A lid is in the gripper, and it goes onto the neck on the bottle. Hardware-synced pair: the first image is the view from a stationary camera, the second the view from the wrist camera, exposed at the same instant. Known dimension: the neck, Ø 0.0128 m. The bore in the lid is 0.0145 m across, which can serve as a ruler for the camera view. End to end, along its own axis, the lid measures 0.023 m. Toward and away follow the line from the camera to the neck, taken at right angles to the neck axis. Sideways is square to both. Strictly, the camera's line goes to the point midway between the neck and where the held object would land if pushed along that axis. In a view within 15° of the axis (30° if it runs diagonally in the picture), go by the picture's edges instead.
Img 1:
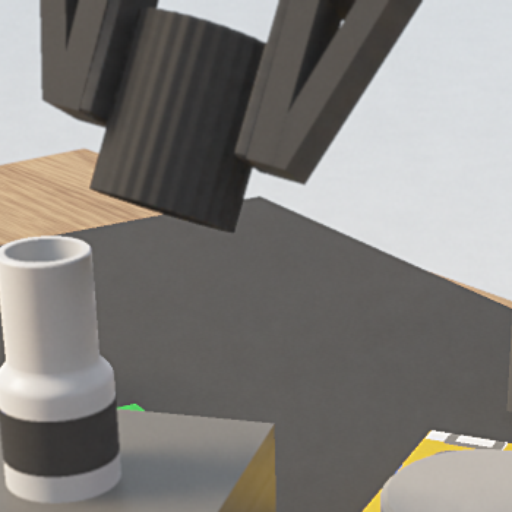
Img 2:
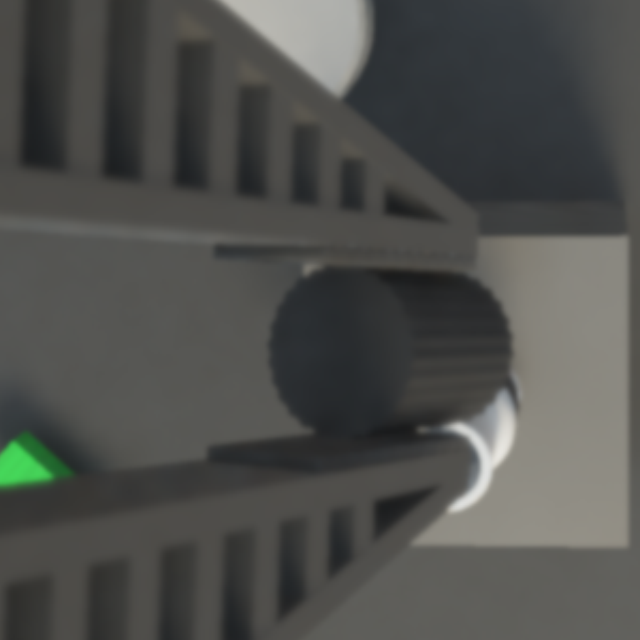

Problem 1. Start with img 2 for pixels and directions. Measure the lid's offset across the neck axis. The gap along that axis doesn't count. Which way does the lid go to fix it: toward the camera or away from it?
Away from the camera, 16.9 mm.
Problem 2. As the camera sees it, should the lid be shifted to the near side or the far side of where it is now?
the far side
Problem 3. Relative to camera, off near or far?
Near
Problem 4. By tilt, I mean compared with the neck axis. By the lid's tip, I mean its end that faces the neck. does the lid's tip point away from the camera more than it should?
yes
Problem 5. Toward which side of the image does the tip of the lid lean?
Right
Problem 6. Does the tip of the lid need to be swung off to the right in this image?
No.
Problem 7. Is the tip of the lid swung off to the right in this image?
Yes.
